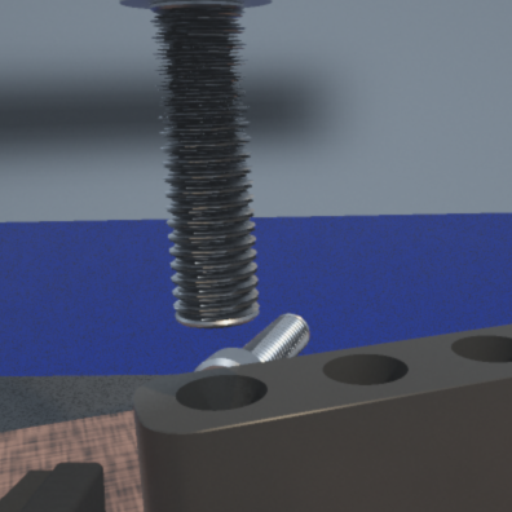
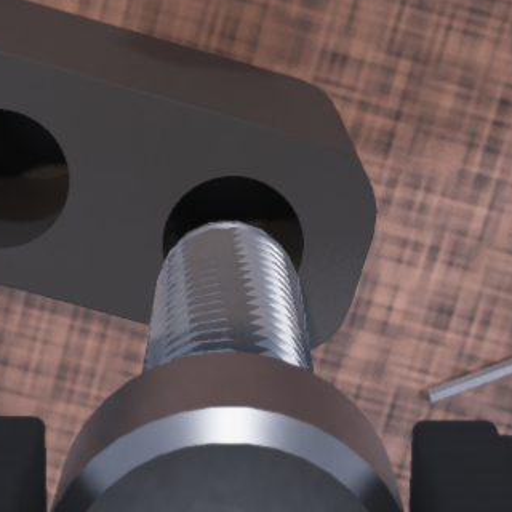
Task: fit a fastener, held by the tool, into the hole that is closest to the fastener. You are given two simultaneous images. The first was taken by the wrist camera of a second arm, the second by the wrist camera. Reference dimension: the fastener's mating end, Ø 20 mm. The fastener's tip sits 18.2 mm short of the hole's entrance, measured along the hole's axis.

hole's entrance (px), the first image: (221, 391)
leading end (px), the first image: (217, 316)
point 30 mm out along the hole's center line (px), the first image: (213, 267)
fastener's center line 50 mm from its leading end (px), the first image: (202, 91)
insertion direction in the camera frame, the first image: [0.02, 0.96, 0.28]
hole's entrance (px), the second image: (233, 244)
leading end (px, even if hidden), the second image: (228, 287)
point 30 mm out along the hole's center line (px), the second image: (233, 307)
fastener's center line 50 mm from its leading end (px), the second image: (227, 435)
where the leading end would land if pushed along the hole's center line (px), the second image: (228, 251)
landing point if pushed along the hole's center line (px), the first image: (222, 389)

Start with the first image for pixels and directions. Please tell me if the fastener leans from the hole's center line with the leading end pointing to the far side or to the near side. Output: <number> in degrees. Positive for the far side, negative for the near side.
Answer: 0.0

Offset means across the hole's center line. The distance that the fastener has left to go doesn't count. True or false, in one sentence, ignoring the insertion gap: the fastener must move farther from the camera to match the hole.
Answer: False, it must not move farther from the camera.
